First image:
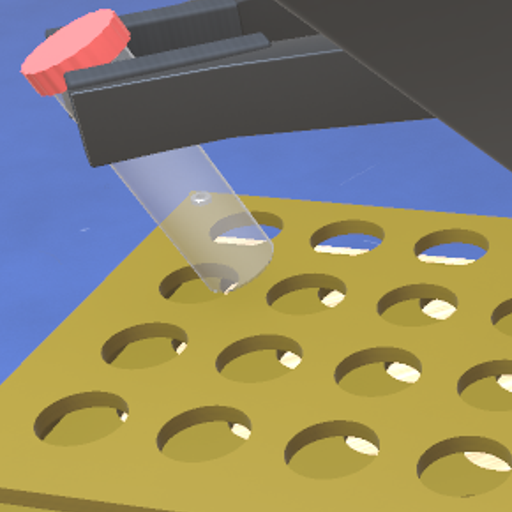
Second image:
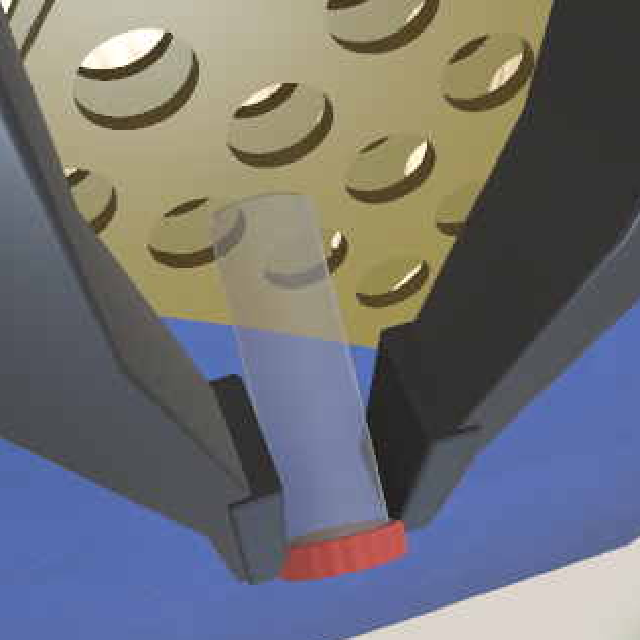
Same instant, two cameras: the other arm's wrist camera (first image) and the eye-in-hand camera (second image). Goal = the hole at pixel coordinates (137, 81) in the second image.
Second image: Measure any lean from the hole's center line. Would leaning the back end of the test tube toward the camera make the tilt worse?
No
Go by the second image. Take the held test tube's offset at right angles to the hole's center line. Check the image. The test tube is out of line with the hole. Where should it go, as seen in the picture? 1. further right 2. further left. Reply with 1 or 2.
2
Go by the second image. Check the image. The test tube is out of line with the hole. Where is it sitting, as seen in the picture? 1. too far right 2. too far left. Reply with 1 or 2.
1
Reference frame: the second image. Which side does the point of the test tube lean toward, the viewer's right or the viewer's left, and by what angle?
The viewer's right, 9°
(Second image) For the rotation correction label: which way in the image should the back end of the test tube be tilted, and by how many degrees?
Right, 9°
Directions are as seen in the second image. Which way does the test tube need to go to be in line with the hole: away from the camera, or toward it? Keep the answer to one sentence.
It needs to go toward the camera.
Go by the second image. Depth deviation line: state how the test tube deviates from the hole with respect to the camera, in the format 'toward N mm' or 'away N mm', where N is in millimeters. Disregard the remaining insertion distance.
away 32.4 mm
